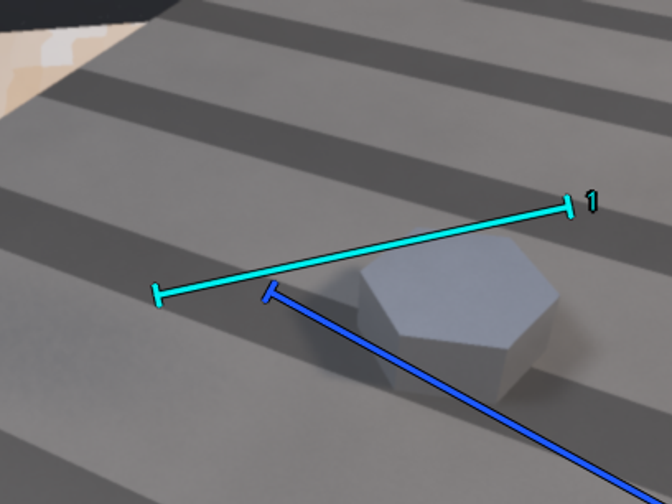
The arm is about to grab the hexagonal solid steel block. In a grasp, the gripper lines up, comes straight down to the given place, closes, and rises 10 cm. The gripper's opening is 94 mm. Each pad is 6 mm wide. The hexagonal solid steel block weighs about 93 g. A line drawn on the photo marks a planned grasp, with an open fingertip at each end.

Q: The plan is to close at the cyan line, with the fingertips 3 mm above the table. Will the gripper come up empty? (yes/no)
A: yes
